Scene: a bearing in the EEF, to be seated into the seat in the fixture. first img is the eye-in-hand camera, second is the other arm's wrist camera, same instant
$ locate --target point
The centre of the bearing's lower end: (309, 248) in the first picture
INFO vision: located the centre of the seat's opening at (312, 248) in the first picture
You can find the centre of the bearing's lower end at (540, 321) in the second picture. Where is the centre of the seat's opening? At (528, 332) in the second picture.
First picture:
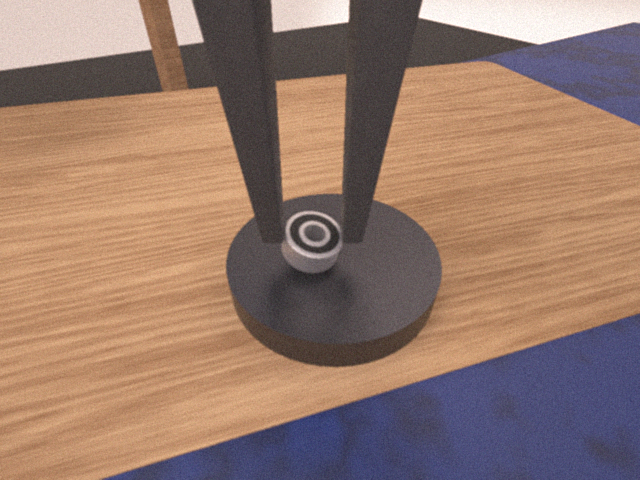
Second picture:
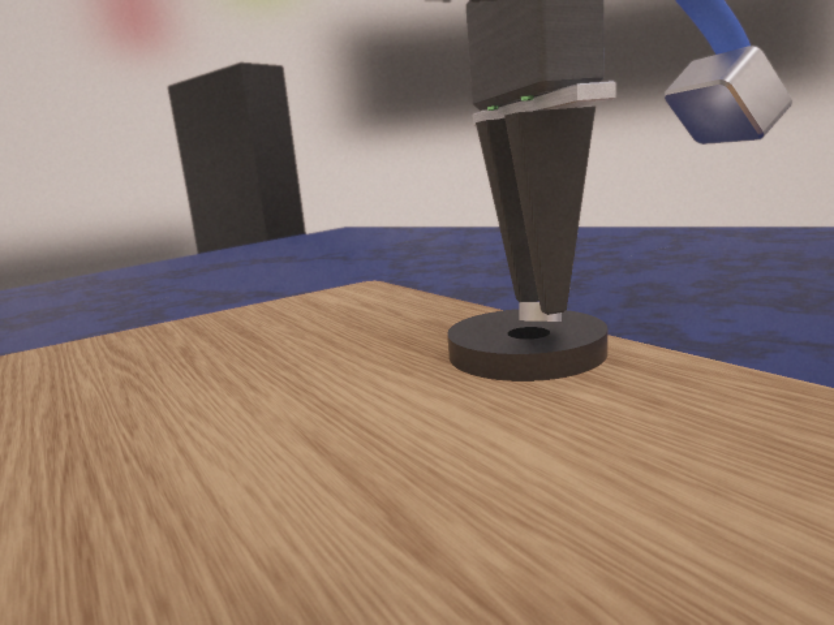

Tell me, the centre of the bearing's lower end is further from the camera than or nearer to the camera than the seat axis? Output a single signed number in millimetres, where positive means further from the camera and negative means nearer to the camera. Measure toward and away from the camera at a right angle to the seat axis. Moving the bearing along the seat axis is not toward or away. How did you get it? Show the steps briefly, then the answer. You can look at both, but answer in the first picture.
The first picture: bottom at (309, 248), seat at (312, 248)
The second picture: bottom at (540, 321), seat at (528, 332)
Let g be the gap along the axis, d the offset away from the first picture's camera, and s the offset to the right in the first picture
s ≈ -1.1 mm
In the first picture it looks 0.0 mm out along the axis: 0.74 g + 0.67 d = 0.0
In the second picture it looks 5.4 mm out along the axis: 0.96 g - 0.14 d + 0.26 s = 5.4
Solving: g = 5.1 mm, d = -5.6 mm
Final answer: -5.6
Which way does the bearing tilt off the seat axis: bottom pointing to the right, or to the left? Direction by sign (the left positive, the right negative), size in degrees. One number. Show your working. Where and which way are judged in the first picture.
Bottom at (309, 248)
10 mm back along its center line: (315, 230)
If it were straight, that would be at (309, 226)
The difference has a component of 6.4 px to the right
At about 3.09 px/mm, that's 6.4 / 3.09 = 2.1 mm
Its upper end leans asin(2.1 / 10) = 12° that way, so its bottom points to the left
Final answer: 12
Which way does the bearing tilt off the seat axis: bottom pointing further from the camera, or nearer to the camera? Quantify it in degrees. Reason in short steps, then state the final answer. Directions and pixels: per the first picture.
Bottom at (309, 248)
10 mm back along its center line: (315, 230)
If it were straight, that would be at (309, 226)
The difference has a component of 3.6 px nearer to the camera
At about 1.94 px/mm, that's 3.6 / 1.94 = 1.9 mm
Its upper end leans asin(1.9 / 10) = 11° that way, so its bottom points further from the camera
Final answer: further, 11°
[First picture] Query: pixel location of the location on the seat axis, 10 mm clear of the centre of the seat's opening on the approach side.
(312, 227)
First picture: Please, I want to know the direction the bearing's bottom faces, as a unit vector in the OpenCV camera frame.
[-0.21, 0.61, 0.76]
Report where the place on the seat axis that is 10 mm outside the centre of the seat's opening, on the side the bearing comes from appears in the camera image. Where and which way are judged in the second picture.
(527, 312)
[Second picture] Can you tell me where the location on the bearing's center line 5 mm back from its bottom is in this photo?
(540, 310)
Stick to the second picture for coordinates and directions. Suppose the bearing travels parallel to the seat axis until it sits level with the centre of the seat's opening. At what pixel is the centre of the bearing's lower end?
(540, 331)
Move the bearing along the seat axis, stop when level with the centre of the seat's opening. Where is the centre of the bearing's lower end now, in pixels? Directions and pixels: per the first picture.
(309, 259)
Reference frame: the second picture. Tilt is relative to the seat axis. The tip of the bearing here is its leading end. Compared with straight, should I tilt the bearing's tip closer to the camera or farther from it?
Farther from the camera.
